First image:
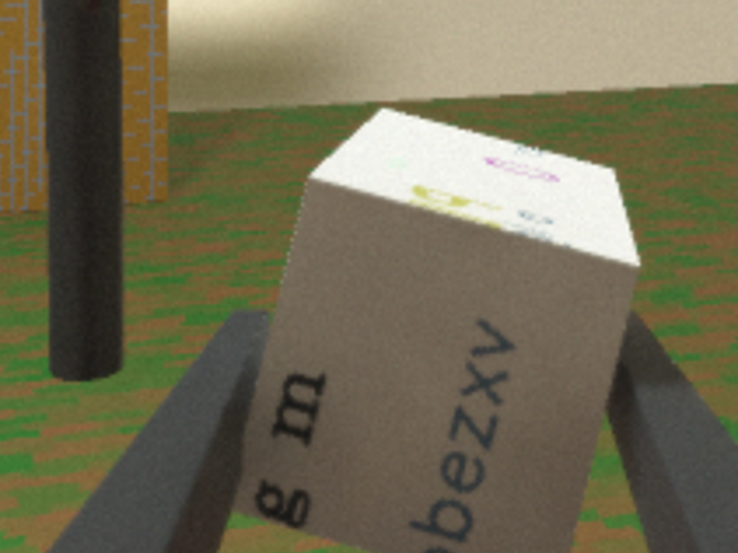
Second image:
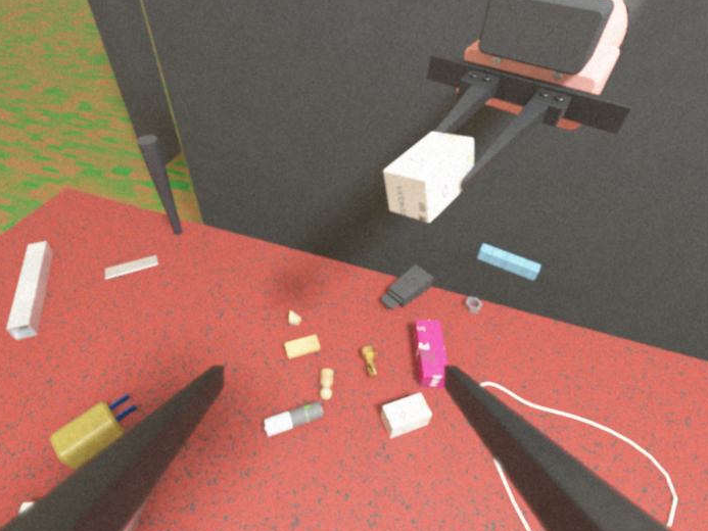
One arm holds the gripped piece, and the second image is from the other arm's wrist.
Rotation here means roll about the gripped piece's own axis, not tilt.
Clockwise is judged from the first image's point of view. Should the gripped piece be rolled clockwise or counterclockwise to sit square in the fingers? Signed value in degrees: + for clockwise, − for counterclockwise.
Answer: -14
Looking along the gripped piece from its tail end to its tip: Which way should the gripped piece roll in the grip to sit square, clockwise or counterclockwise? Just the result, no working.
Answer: counterclockwise
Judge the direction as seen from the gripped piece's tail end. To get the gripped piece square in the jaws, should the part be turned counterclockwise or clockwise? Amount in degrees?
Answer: counterclockwise, 14 deg
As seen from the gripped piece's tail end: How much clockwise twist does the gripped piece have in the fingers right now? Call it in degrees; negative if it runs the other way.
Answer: +14
